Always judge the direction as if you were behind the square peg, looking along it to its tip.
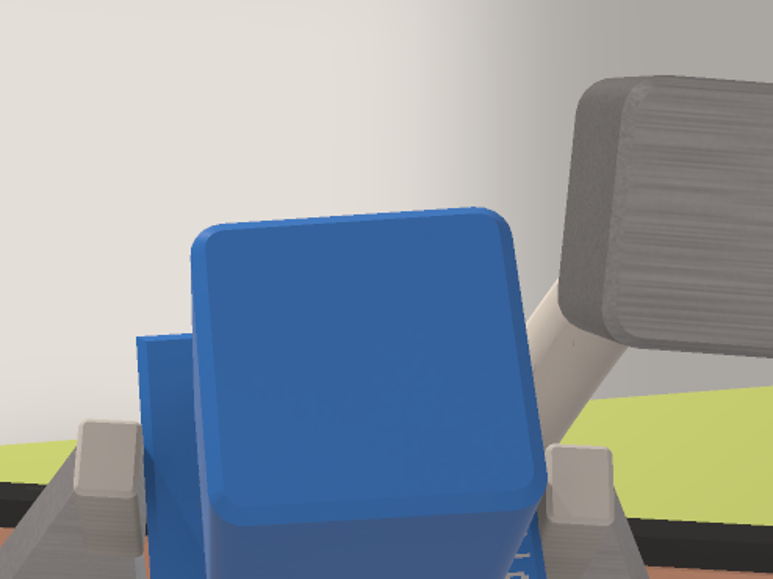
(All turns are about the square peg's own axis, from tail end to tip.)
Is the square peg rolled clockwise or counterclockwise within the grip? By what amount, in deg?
clockwise, 7°
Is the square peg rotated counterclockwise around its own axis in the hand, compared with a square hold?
no
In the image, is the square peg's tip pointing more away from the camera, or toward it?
toward
